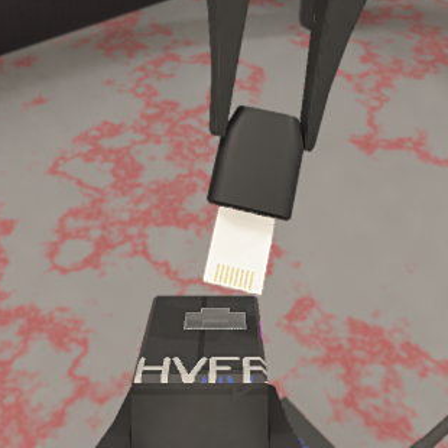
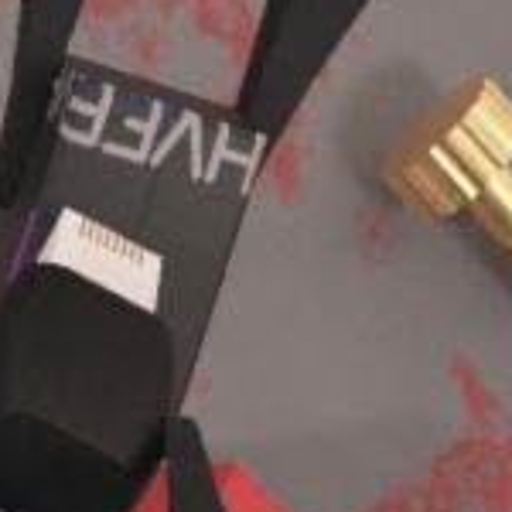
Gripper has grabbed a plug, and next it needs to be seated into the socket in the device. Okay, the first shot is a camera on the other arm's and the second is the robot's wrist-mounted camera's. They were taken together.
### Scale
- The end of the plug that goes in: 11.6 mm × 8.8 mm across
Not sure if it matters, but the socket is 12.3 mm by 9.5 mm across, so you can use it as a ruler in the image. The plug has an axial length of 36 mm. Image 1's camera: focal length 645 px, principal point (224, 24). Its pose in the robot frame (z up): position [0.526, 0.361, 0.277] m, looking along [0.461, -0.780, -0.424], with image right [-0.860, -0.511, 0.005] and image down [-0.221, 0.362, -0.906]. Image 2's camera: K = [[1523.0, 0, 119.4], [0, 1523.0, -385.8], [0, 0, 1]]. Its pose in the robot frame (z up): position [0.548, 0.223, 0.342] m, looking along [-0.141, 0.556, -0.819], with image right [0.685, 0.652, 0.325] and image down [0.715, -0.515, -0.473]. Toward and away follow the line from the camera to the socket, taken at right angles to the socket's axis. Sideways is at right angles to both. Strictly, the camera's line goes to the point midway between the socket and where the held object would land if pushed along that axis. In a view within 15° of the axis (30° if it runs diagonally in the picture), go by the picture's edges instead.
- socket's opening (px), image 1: (215, 320)
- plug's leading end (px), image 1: (232, 287)
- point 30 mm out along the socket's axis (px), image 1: (215, 178)
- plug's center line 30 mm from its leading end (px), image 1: (262, 141)
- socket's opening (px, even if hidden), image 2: (95, 291)
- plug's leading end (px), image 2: (100, 256)
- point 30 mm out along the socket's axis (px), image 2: (156, 401)
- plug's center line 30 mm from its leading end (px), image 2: (61, 436)
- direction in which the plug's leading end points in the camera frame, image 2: [0.10, -0.11, 0.99]
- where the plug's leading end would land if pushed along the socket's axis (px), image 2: (83, 229)
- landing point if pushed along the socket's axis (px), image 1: (232, 334)
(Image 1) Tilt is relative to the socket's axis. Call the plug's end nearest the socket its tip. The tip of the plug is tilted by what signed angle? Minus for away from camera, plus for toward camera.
+17°
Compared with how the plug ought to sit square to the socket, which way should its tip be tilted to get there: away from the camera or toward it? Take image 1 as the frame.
Away from the camera
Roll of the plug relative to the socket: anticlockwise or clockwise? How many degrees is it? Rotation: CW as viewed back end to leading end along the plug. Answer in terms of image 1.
clockwise, 6°
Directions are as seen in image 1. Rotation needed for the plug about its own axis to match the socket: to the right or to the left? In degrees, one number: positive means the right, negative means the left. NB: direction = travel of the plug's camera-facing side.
+6
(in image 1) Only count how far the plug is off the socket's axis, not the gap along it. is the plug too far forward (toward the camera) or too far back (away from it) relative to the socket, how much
too far forward, 6 mm
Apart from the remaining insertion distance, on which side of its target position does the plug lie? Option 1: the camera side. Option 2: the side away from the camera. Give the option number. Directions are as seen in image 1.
1
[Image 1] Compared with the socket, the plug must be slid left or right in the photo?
Left
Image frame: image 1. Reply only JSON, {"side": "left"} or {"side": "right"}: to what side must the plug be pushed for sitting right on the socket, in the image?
{"side": "left"}
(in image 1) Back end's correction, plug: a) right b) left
b
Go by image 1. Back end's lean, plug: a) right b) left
a
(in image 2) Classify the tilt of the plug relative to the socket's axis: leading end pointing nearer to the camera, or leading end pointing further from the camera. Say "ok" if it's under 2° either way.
ok
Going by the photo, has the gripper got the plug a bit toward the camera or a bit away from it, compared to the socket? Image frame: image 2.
A bit toward the camera, 7 mm.
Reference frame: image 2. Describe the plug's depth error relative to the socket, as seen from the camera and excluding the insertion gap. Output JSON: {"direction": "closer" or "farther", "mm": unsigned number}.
{"direction": "closer", "mm": 7}
